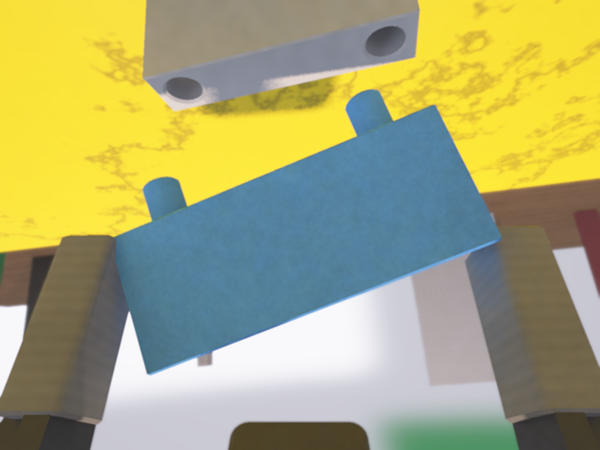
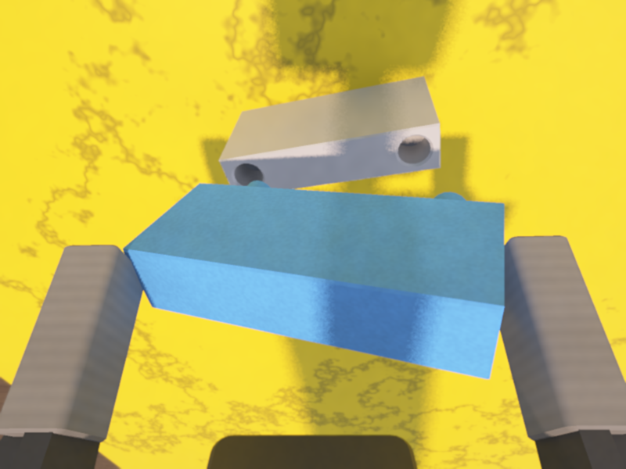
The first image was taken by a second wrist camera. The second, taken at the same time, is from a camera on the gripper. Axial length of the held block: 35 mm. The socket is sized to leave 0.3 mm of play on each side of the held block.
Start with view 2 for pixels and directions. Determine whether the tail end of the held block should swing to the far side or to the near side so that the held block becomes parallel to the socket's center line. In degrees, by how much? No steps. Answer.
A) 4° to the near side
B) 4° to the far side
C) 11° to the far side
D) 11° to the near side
B
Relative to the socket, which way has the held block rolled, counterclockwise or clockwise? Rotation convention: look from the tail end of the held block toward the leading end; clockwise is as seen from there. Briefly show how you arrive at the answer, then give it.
Across its leading end, its midline runs from (249, 191) to (467, 207)
Matched to the socket, that would run from (251, 198) to (468, 200)
So it's rolled about 4° clockwise
=> Clockwise
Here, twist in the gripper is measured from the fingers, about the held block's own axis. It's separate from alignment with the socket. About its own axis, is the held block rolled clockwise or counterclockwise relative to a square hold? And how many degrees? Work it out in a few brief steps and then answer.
Across its leading end, its midline runs from (249, 191) to (467, 207)
Square in the fingers, that would run from (247, 182) to (465, 218)
So it's rolled about 6° counterclockwise
=> 6° counterclockwise
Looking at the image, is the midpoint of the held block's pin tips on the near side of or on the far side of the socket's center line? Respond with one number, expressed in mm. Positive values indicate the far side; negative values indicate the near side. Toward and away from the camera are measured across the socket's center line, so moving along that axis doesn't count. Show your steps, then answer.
View 2: leading end at (347, 198), socket at (327, 164)
View 1: leading end at (259, 142), socket at (279, 69)
Let g be the gap along the axis, d the offset away from view 2's camera, and s the offset to the right in view 2
s ≈ 5.2 mm
In view 2 it looks 7.1 mm out along the axis: 0.53 g + 0.84 d - 0.04 s = 7.1
In view 1 it looks 13.0 mm out along the axis: 0.77 g - 0.64 d - 0.01 s = 13.0
Solving: g = 15.9 mm, d = -1.3 mm
=> -1.3
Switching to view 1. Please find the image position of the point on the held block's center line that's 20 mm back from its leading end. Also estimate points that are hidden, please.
(294, 234)
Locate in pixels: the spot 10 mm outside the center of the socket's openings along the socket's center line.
(283, 110)
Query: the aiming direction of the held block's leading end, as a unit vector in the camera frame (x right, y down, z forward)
[-0.35, -0.91, 0.20]
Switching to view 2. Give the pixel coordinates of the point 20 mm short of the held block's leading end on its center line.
(316, 253)
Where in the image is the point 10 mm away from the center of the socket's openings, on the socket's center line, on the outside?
(325, 187)
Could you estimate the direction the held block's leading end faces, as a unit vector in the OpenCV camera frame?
[0.35, -0.58, 0.73]
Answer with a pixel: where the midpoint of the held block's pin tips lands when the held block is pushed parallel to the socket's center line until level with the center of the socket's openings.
(348, 160)
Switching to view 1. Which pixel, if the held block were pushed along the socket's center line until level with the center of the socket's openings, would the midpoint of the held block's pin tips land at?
(255, 75)
